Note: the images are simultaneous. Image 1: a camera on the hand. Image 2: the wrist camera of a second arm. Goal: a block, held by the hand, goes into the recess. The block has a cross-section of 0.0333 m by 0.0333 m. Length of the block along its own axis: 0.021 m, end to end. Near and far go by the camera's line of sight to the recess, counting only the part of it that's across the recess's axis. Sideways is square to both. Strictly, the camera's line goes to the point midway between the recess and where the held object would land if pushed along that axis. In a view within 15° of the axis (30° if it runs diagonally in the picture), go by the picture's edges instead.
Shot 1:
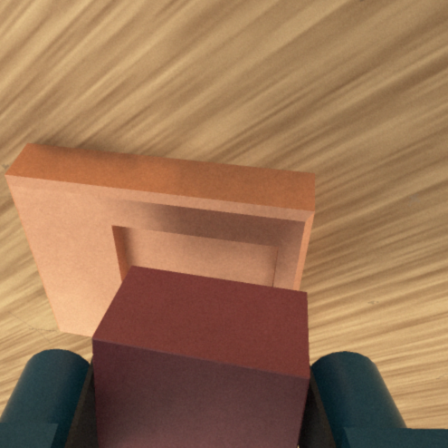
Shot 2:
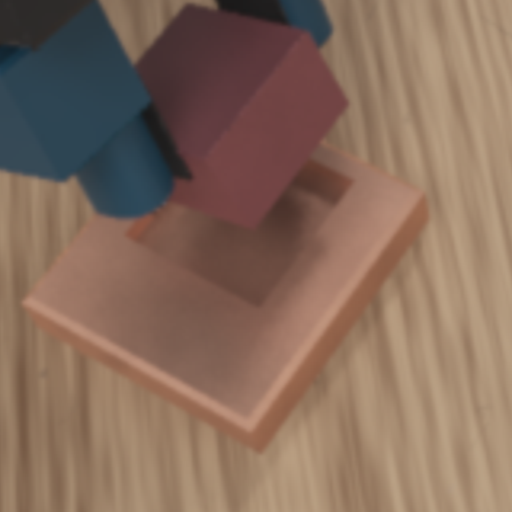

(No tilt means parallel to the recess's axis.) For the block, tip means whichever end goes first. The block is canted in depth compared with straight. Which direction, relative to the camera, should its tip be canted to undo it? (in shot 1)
Toward the camera
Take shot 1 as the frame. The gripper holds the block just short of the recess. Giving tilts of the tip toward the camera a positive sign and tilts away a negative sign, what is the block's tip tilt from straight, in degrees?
-18°
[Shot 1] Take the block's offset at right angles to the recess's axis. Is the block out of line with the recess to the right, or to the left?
right
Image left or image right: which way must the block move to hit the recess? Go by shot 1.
Image left
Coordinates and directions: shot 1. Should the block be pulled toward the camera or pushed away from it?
pushed
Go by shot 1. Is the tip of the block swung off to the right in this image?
Yes.
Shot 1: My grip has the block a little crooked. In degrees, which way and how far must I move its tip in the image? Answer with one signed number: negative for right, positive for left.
3°
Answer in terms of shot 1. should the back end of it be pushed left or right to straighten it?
right
